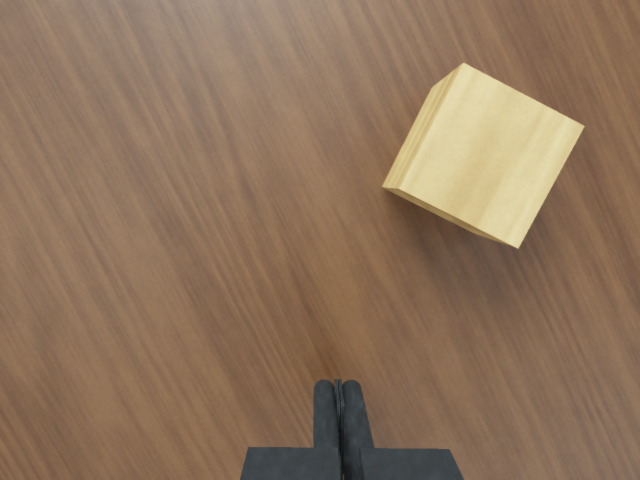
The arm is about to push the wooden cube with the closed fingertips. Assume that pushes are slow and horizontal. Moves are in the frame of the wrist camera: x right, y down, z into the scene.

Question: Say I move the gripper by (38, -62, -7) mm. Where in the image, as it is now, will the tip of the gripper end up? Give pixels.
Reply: (500, 162)

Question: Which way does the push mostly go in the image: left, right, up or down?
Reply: up

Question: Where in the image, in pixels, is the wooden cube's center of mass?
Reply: (470, 160)

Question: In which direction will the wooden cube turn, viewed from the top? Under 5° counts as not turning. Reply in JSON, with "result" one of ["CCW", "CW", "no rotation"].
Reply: {"result": "CCW"}
